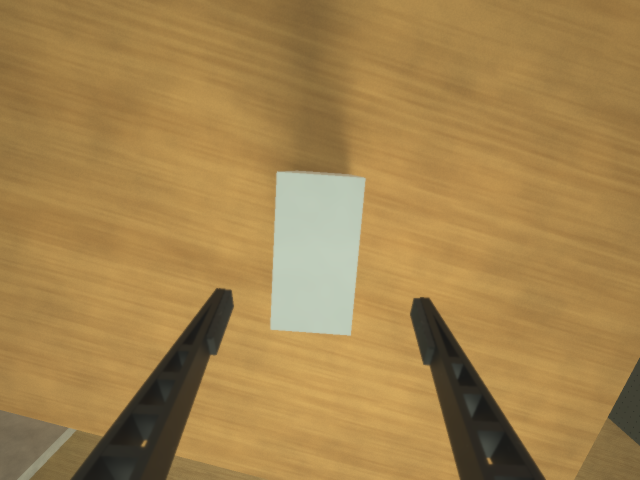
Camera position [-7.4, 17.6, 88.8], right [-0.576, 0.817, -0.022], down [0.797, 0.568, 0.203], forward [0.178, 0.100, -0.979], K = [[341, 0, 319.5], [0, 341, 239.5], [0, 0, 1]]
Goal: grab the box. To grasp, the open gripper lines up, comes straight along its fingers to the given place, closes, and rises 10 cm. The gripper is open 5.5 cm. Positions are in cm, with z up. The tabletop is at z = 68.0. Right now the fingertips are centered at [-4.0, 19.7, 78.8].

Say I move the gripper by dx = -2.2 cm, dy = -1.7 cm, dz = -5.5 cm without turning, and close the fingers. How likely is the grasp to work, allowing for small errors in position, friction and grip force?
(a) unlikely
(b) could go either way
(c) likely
c

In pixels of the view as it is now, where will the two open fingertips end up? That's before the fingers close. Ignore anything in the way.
[259, 193] and [381, 198]

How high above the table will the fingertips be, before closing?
5.3 cm
